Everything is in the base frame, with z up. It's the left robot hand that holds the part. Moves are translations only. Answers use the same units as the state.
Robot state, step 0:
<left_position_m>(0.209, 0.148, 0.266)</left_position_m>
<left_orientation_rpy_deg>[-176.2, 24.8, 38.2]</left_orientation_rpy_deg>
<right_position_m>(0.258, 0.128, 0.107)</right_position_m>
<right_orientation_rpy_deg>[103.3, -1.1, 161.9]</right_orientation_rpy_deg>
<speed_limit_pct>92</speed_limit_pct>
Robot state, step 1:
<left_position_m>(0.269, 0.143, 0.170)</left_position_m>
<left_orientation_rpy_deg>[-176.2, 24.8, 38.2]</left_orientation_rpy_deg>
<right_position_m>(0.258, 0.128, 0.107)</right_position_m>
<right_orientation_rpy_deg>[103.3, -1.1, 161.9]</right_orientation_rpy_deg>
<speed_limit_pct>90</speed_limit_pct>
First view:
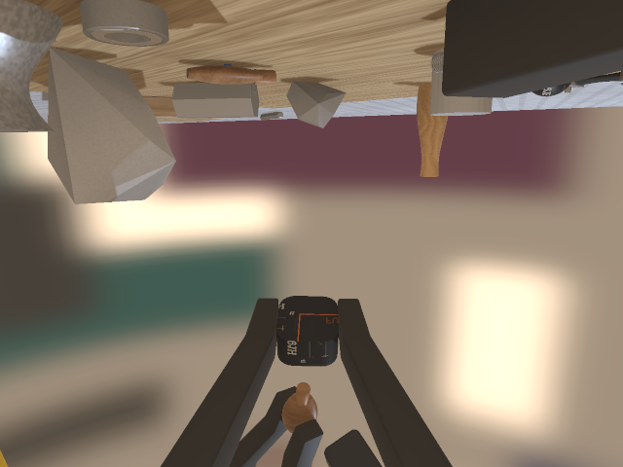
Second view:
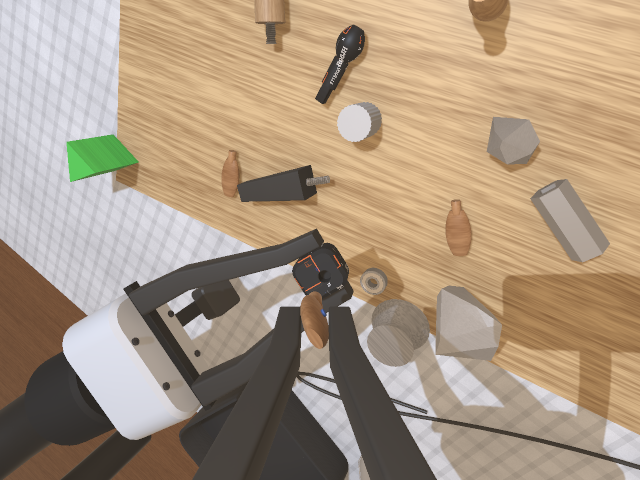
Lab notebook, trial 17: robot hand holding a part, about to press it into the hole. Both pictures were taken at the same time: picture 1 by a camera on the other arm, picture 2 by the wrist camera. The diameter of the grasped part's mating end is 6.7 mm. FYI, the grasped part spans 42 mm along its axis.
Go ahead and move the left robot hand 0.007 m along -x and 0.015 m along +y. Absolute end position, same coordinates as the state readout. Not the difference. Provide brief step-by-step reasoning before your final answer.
Now at (0.269, 0.143, 0.170)
Move by (-0.007, 0.015, 0.000)
x: 0.269 - 0.007 = 0.262
y: 0.143 + 0.015 = 0.158
z: 0.170 + 0.000 = 0.170
=> (0.262, 0.158, 0.170)
